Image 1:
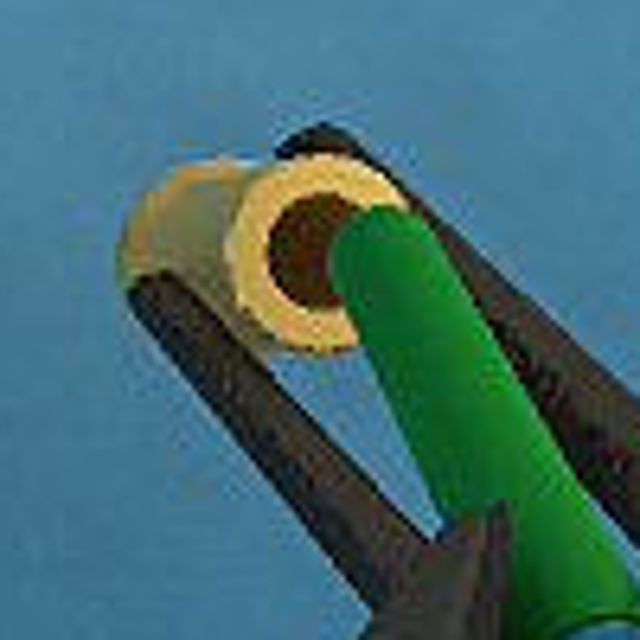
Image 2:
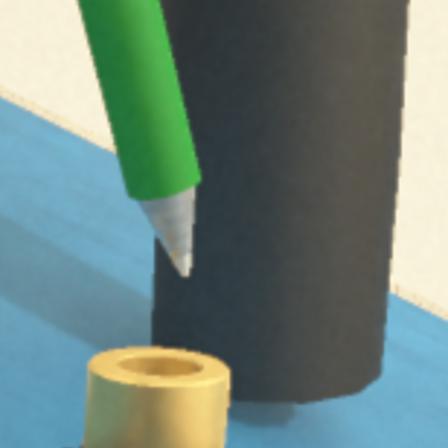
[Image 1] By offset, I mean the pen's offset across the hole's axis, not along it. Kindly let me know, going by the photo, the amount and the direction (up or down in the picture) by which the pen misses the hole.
Up, 3 mm

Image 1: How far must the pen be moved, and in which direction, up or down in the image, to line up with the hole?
3 mm down

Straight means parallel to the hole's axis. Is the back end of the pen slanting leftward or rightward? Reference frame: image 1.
It slants leftward.

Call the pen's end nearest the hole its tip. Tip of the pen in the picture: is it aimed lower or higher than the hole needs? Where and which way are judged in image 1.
higher
